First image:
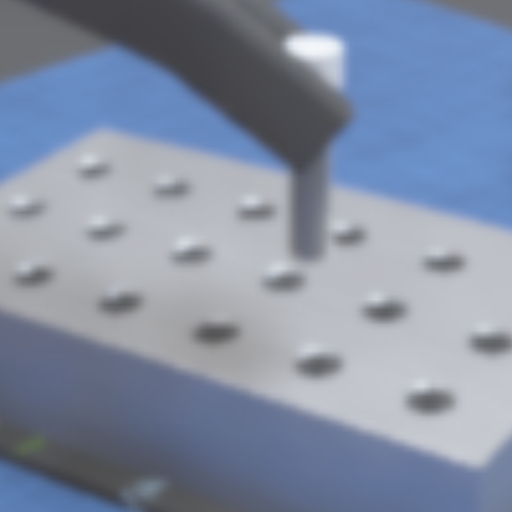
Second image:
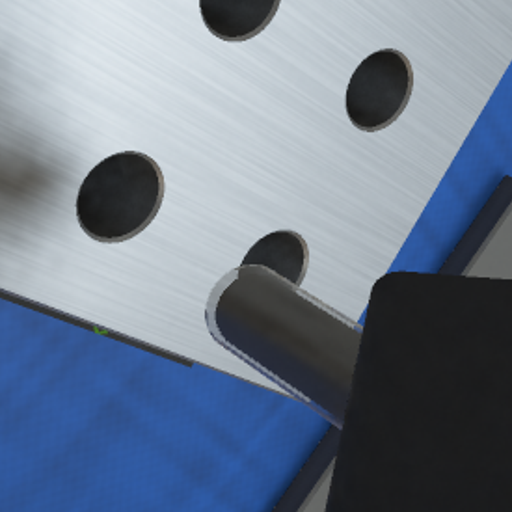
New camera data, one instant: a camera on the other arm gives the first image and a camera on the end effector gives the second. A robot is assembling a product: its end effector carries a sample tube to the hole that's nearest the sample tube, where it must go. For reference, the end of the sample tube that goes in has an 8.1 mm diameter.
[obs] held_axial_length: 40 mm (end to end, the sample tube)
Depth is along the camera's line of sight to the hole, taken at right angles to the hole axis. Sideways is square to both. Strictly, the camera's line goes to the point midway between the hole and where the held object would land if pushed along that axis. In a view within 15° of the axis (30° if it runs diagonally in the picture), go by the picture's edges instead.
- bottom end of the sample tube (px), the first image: (308, 257)
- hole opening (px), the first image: (318, 363)
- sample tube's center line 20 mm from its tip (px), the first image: (310, 154)
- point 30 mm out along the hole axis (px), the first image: (314, 220)
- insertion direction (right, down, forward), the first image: [-0.04, 0.78, 0.62]
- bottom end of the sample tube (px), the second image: (238, 302)
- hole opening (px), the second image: (121, 197)
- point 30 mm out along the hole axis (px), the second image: (296, 325)
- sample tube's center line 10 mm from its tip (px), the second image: (307, 348)
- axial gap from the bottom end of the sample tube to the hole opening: 22.9 mm
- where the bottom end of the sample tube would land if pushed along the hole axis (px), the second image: (110, 206)
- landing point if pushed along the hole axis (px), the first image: (311, 366)
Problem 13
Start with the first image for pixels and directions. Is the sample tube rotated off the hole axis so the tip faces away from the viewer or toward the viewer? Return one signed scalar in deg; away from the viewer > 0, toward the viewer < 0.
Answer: -1
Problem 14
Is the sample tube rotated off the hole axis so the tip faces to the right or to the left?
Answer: left
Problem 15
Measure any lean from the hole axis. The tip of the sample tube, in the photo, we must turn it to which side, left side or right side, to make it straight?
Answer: right
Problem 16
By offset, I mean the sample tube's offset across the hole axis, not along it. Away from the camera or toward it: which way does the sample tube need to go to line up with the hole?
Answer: away
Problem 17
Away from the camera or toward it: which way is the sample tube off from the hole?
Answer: toward
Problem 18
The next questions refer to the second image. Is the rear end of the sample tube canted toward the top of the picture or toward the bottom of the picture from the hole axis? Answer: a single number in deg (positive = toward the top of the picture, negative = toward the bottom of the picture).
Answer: 2
